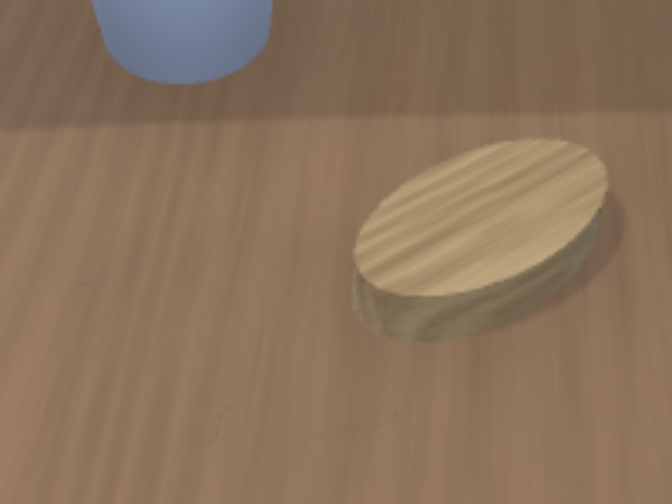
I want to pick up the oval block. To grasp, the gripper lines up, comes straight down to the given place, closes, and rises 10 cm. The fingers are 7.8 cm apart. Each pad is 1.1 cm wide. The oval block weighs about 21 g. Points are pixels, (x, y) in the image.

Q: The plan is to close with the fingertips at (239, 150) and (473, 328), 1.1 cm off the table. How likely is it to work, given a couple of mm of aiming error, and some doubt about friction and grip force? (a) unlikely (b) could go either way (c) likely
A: b
